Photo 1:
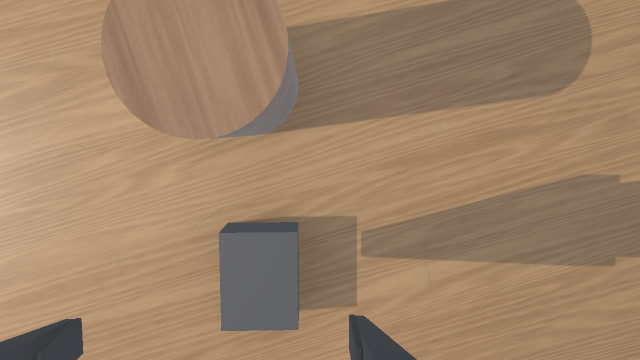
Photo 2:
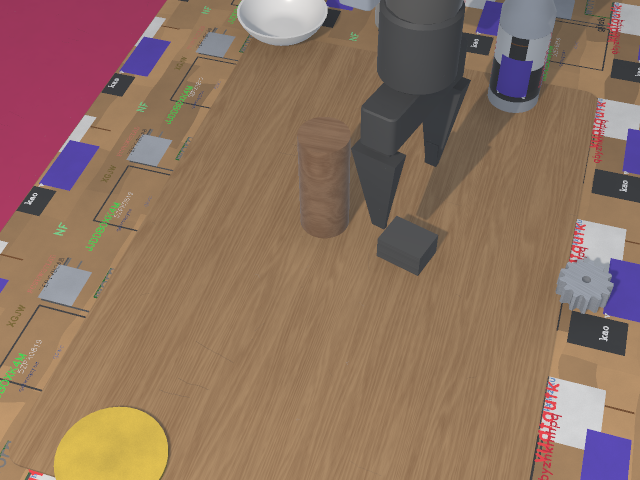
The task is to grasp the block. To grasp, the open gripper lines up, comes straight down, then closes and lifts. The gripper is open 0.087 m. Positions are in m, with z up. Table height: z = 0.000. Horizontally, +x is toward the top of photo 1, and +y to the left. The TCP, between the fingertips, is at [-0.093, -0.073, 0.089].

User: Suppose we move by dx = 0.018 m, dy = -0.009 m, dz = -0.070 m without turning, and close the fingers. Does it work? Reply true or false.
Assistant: true

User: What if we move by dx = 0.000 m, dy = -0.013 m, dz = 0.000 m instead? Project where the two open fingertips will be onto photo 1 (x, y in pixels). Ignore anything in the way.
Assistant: [123, 335] and [388, 331]

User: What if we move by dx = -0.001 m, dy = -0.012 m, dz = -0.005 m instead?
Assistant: [127, 331] and [384, 328]
